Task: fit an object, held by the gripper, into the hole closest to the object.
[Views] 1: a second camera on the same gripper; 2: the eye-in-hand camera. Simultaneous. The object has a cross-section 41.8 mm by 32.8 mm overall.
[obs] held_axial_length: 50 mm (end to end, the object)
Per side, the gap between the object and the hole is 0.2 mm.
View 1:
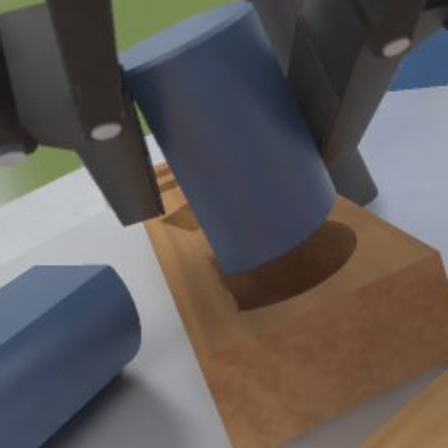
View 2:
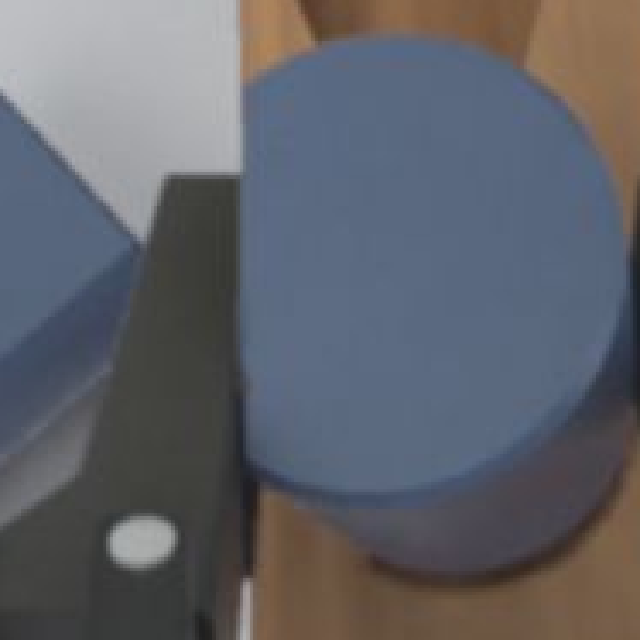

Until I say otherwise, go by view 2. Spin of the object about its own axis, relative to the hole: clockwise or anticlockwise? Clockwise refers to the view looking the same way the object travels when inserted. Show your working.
Across its bottom, its midline runs from [320, 391] to [587, 376]
Matched to the hole, that would run from [320, 397] to [586, 370]
So it's rolled about 3° clockwise
So: Clockwise

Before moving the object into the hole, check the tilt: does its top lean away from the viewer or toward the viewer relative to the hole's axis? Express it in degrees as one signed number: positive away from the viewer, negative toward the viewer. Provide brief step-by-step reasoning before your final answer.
Bottom at [451, 384]
30 mm back along its center line: [410, 315]
If it were straight, that would be at [444, 292]
The difference has a component of 18.9 px toward the viewer
At about 9.91 px/mm, that's 18.9 / 9.91 = 1.9 mm
Its top leans asin(1.9 / 30) = 4° that way, so its bottom points away from the viewer
So: -4

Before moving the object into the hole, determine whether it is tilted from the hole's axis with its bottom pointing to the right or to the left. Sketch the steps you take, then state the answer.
Bottom at [451, 384]
30 mm back along its center line: [410, 315]
If it were straight, that would be at [444, 292]
The difference has a component of 35.9 px to the left
At about 10.45 px/mm, that's 35.9 / 10.45 = 3.4 mm
Its top leans asin(3.4 / 30) = 7° that way, so its bottom points to the right
So: Right

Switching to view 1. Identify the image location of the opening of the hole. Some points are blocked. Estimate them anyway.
[269, 261]

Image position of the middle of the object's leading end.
[256, 225]

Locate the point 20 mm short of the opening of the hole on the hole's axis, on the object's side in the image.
[242, 187]

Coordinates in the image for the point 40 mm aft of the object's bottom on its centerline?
[183, 79]

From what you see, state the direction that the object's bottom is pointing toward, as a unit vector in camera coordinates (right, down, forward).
[0.42, 0.86, 0.29]

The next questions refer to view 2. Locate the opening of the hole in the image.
[453, 408]

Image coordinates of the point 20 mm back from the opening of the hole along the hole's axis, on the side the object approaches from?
[449, 356]

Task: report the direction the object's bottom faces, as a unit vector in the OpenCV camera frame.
[0.19, 0.34, 0.92]

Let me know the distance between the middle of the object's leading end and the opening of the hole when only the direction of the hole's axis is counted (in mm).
9.8 mm

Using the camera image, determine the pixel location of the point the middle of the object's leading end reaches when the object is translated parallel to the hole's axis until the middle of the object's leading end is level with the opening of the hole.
[453, 407]

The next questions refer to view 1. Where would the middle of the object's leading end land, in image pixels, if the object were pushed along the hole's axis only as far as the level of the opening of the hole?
[269, 261]
